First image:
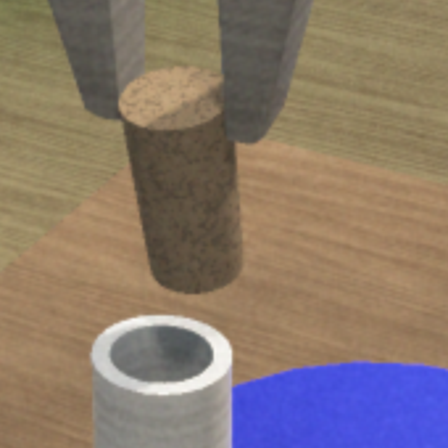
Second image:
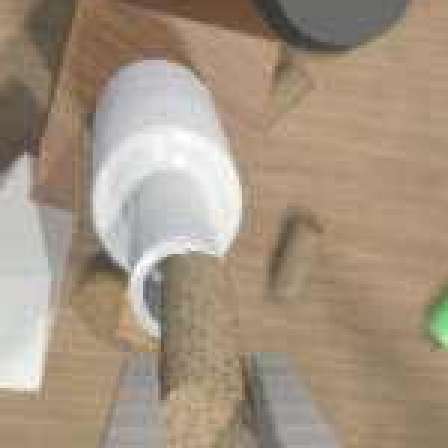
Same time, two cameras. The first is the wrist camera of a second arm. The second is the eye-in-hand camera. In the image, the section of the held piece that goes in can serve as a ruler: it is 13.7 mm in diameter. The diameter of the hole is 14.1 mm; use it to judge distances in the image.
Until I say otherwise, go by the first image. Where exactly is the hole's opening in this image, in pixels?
[161, 353]
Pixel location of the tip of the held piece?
[197, 263]
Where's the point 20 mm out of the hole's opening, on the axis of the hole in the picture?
[160, 223]
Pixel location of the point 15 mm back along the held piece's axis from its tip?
[185, 173]
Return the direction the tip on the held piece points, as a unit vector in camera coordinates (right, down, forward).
[0.16, 0.85, 0.50]
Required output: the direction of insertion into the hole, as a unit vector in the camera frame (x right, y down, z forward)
[0.05, 0.91, 0.40]
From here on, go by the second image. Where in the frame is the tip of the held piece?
[196, 283]
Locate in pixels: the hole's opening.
[179, 291]
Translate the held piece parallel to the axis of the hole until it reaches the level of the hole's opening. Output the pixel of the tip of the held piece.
[190, 250]
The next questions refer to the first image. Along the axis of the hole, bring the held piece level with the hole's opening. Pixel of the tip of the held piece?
[197, 328]
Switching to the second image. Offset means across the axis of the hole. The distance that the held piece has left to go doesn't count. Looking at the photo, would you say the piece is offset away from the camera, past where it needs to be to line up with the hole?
No
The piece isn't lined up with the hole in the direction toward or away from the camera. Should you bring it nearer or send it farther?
Farther
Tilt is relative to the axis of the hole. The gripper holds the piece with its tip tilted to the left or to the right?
The tip is tilted to the right.
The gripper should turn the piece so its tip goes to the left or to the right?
So the tip goes to the left.
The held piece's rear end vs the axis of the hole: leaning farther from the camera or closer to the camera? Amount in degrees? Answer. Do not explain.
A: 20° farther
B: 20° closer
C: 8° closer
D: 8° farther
D
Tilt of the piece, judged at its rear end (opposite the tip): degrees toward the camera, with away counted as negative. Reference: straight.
-8°
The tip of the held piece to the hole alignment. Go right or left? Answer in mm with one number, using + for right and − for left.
-3.5
